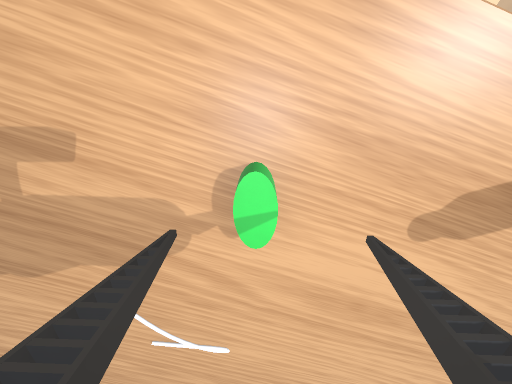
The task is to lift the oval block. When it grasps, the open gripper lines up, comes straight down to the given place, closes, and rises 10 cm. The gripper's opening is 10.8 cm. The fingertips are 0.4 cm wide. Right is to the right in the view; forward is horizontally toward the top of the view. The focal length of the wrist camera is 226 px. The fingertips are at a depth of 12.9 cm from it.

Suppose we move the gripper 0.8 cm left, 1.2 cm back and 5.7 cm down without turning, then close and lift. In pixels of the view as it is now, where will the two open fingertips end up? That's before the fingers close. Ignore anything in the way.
(193, 205) and (324, 209)

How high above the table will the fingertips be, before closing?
2.2 cm

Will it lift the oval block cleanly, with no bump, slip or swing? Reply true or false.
true
